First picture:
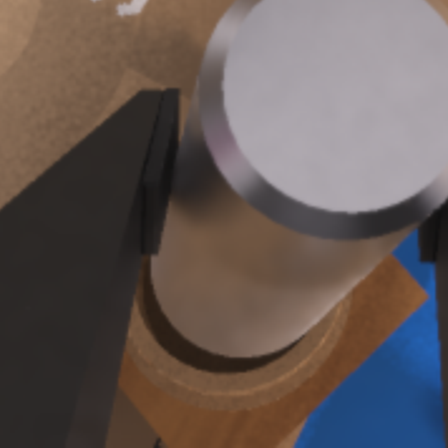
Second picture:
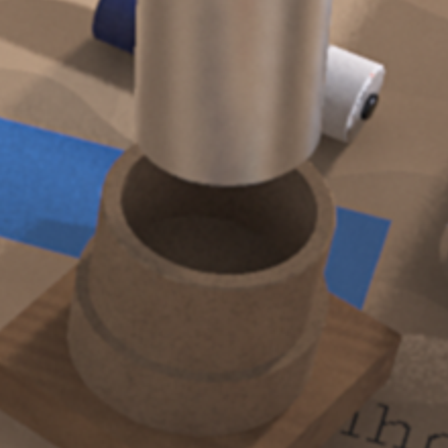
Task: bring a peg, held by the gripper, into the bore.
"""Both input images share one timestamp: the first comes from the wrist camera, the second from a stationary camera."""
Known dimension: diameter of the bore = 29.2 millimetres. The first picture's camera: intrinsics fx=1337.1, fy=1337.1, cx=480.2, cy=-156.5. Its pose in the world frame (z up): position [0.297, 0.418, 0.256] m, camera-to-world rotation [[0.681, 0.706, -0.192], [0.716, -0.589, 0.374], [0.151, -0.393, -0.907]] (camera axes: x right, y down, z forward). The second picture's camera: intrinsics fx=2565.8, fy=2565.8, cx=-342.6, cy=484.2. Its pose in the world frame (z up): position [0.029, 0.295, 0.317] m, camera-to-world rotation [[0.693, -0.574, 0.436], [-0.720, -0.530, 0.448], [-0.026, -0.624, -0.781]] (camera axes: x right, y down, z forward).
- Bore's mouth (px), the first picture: x=233, y=270
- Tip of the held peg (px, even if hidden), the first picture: x=245, y=260
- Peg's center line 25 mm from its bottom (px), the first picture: x=267, y=223
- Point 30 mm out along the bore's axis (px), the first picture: x=229, y=247
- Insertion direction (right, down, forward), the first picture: [-0.15, 0.39, 0.91]
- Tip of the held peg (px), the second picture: x=226, y=138
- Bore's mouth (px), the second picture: x=218, y=203
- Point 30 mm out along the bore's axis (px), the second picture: x=249, y=51
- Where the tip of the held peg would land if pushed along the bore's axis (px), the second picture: x=214, y=195
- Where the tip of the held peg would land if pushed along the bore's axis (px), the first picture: x=245, y=269

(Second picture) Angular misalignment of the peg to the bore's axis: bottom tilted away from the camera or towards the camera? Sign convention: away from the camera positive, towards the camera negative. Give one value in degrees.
-5

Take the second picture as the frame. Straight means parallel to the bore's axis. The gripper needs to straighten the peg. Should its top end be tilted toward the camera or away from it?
toward

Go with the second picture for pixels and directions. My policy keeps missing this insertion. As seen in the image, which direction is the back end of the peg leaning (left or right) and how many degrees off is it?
Left, 6 degrees

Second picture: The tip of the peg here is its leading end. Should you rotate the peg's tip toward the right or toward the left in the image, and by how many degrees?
Toward the left, 6°

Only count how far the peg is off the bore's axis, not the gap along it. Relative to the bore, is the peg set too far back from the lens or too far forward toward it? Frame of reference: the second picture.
Too far back from the lens, 2 mm.
